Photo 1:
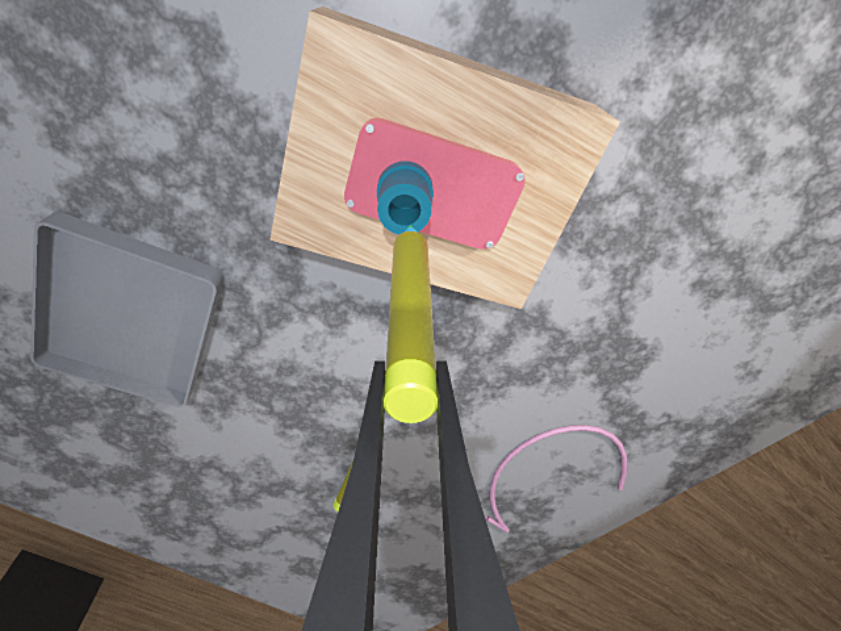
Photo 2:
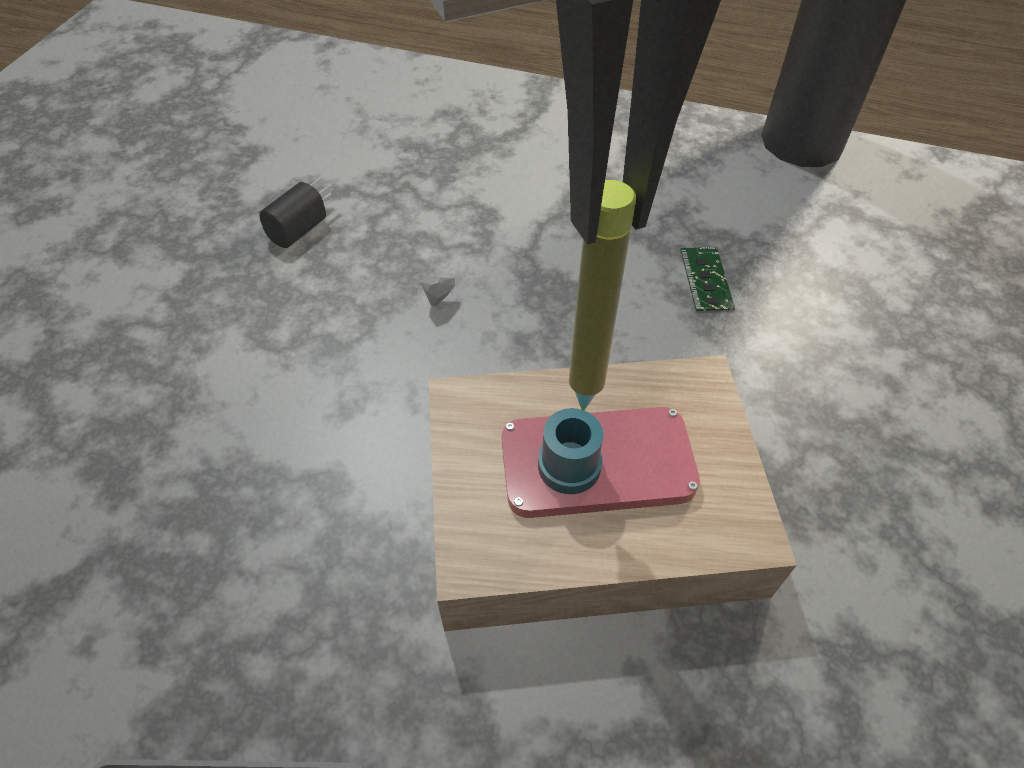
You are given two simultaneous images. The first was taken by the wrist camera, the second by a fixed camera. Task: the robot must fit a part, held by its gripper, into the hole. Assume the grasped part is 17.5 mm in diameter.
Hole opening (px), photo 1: x=404, y=210
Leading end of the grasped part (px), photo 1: x=410, y=227
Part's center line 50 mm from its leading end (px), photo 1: x=410, y=272
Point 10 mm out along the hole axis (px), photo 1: x=404, y=217
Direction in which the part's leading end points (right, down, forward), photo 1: [0.00, -0.56, 0.83]
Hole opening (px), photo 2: x=573, y=433
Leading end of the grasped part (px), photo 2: x=583, y=409
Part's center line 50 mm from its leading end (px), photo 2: x=591, y=347
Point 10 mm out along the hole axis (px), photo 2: x=574, y=422
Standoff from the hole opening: 22 mm
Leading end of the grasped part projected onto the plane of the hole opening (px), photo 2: x=580, y=431
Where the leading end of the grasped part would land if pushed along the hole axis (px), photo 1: x=410, y=211
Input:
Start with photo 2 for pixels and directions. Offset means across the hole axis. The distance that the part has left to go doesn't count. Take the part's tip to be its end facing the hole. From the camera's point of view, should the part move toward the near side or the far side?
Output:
Toward the near side.
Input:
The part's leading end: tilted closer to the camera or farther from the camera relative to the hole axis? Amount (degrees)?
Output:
0 degrees
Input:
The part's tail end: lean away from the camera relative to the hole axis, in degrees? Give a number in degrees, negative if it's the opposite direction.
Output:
0
